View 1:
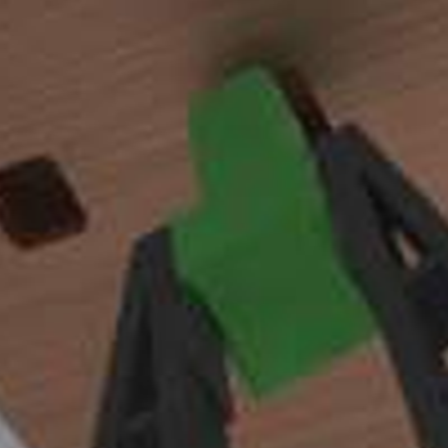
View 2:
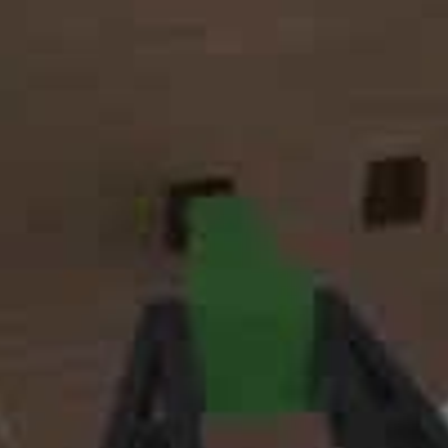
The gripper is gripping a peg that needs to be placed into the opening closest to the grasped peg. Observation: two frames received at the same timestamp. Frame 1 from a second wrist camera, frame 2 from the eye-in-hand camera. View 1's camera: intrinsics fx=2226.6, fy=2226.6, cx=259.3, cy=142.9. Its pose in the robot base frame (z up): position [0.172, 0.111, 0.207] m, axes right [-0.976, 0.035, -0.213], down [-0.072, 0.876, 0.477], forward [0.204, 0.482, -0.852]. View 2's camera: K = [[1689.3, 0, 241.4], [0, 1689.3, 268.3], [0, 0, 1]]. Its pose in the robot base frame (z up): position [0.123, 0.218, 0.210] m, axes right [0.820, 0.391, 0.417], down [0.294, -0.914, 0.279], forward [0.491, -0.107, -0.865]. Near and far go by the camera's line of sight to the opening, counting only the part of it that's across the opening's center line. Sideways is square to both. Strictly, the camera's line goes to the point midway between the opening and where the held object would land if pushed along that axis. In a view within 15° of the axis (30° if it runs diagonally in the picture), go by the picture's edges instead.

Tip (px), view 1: (244, 123)
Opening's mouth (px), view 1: (274, 117)
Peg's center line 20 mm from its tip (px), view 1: (264, 205)
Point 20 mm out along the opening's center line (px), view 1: (222, 236)
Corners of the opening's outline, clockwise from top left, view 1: (210, 92), (296, 60), (339, 143), (254, 172)
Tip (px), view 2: (223, 229)
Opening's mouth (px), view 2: (200, 215)
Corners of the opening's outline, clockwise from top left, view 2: (165, 182), (235, 174), (234, 246), (165, 255)
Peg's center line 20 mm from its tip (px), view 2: (237, 290)
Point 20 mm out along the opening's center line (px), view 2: (278, 264)
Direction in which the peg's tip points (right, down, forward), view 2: [-0.08, -0.33, 0.94]
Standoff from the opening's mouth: 2 mm
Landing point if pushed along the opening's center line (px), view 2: (215, 224)
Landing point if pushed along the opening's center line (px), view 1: (249, 111)
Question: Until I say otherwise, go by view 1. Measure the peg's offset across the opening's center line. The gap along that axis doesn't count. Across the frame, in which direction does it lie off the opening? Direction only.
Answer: left
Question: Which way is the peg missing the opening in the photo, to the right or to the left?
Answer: It's missing it to the left.
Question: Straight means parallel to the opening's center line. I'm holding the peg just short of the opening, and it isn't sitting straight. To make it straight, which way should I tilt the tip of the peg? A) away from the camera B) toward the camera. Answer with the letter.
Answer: B
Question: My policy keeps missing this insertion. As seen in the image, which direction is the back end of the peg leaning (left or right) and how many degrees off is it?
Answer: Right, 12 degrees
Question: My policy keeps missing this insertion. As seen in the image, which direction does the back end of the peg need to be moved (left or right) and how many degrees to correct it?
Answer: Left, 12 degrees
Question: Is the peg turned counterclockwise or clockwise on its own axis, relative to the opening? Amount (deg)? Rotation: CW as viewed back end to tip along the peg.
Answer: 3° counterclockwise
